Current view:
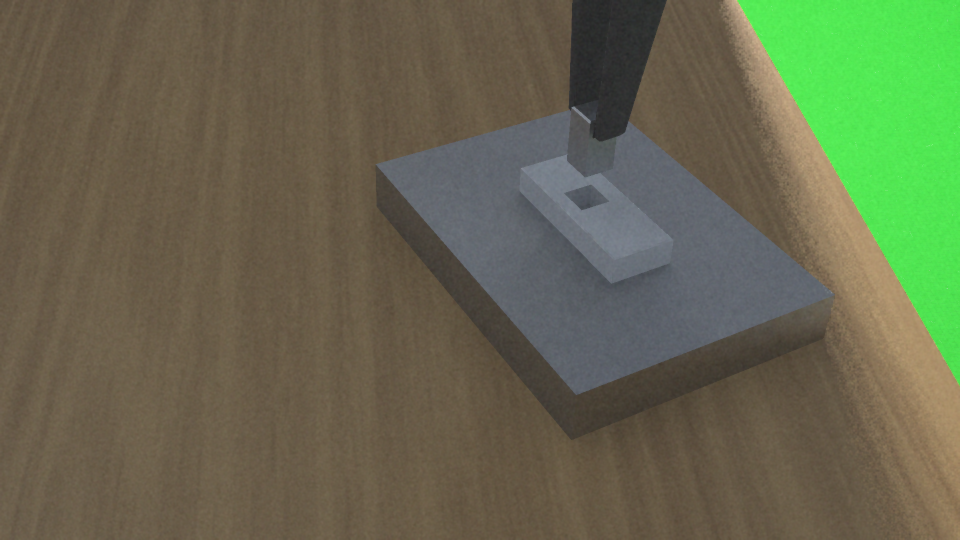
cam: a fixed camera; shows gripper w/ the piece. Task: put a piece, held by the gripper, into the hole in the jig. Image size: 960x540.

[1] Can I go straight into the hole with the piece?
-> Yes. It's lined up and straight, so guide it straight in.
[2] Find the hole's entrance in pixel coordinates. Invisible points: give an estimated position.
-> (586, 197)
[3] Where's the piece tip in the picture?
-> (589, 166)
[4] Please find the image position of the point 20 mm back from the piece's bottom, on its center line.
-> (593, 132)
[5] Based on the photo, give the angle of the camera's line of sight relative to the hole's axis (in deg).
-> 55
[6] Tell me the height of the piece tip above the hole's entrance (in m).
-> 0.0188
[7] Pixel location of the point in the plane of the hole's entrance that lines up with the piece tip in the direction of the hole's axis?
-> (586, 197)
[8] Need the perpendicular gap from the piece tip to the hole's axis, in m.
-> 0.0001
